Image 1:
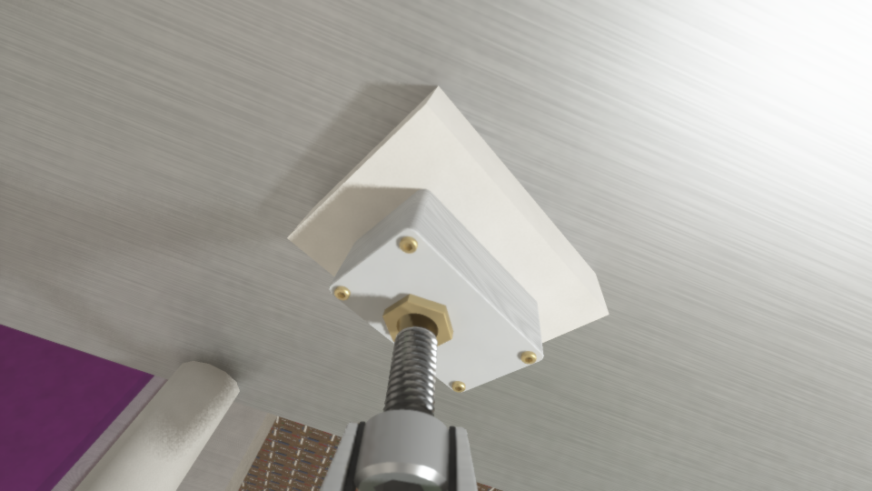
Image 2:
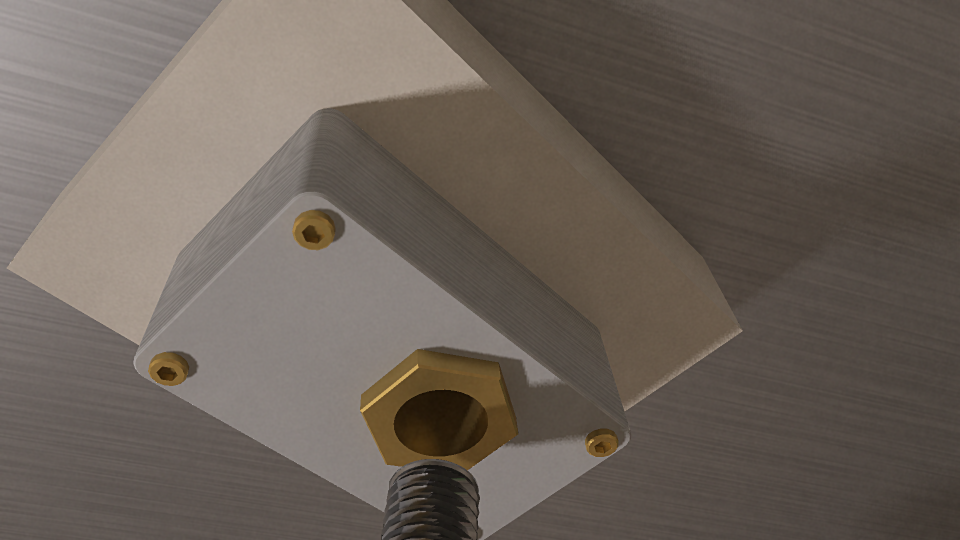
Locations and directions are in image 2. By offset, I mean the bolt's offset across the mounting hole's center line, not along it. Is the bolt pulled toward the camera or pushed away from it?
pushed
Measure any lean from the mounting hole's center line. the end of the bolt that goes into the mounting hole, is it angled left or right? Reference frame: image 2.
right
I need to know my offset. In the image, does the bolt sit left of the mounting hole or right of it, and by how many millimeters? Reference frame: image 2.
Left of it, 2 mm
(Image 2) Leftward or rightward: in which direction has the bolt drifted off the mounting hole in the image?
Leftward
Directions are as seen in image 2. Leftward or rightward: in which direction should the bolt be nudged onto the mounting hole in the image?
Rightward
